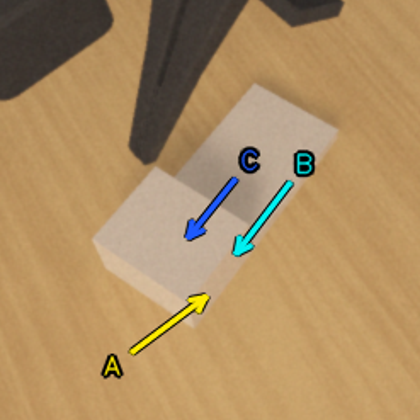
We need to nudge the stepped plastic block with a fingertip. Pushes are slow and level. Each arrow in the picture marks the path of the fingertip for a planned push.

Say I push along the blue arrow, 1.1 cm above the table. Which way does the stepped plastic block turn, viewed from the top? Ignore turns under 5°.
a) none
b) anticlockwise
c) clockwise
a
